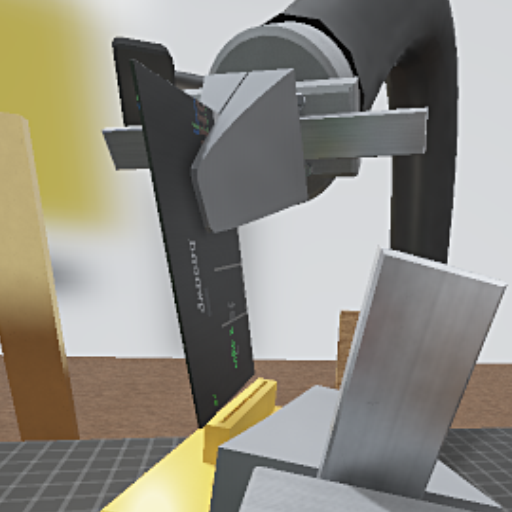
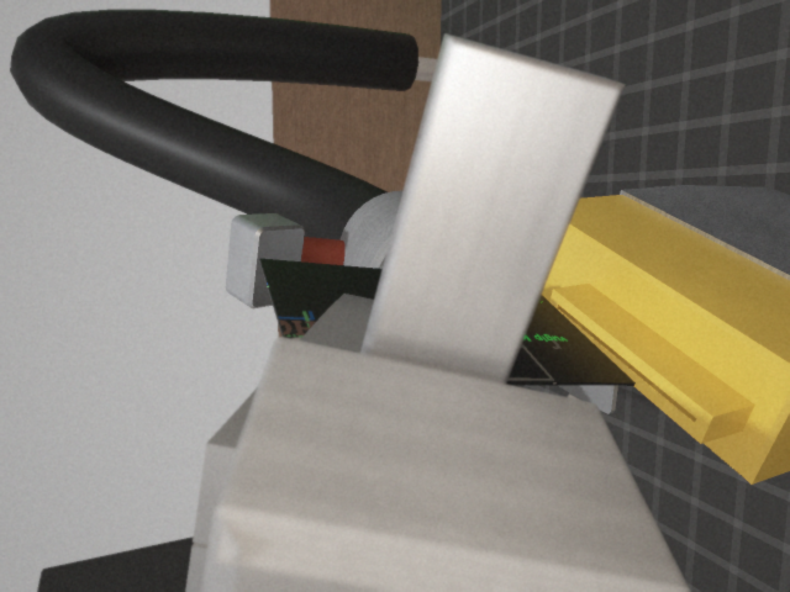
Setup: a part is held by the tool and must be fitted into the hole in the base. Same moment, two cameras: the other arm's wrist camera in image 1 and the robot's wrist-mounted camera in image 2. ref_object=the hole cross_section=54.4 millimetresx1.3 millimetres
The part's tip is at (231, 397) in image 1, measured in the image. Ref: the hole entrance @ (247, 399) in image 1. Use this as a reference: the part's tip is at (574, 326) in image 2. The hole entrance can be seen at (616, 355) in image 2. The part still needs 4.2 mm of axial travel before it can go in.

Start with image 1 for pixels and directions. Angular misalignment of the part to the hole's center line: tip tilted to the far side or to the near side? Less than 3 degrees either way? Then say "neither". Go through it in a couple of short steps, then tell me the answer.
If it were straight, the part would be seen about 71° from end-on
It's seen about 71° from end-on
Its tail end leans 71 - 71 = 0°
Answer: neither
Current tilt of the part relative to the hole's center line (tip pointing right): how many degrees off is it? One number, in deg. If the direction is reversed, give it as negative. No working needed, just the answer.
+11
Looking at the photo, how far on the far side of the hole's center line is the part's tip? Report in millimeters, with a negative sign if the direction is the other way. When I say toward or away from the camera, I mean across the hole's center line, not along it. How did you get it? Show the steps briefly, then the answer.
Image 1: tip at (231, 397), hole at (247, 399)
Image 2: tip at (574, 326), hole at (616, 355)
Let g be the gap along the axis, d the offset away from image 1's camera, and s the offset to the right in image 1
s ≈ -5.6 mm
In image 1 it looks -0.1 mm out along the axis: 0.95 g + 0.32 d + 0.01 s = -0.1
In image 2 it looks 9.0 mm out along the axis: 0.76 g - 0.59 d + 0.28 s = 9.0
Solving: g = 4.2 mm, d = -12.5 mm
Answer: -12.5
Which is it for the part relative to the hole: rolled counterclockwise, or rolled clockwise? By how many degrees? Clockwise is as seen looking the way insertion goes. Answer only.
0 degrees
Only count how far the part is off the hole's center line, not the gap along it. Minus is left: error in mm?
-5.6 mm
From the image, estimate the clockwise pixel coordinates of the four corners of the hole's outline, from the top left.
(220, 421), (264, 381), (266, 382), (224, 421)
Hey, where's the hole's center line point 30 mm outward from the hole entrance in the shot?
(253, 319)
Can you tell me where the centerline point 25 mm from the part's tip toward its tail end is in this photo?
(220, 325)
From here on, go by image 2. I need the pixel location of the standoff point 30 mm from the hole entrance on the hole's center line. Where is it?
(524, 375)
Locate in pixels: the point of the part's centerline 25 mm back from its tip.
(500, 323)
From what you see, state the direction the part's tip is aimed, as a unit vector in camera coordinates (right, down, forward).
[0.92, 0.06, 0.40]
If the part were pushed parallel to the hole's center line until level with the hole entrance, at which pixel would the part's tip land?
(586, 324)
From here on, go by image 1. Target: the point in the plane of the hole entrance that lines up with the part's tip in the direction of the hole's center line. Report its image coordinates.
(230, 409)
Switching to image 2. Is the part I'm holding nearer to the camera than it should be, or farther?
It's farther than it should be.
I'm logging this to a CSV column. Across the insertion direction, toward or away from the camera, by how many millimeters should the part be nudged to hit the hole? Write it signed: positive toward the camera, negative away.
9.3
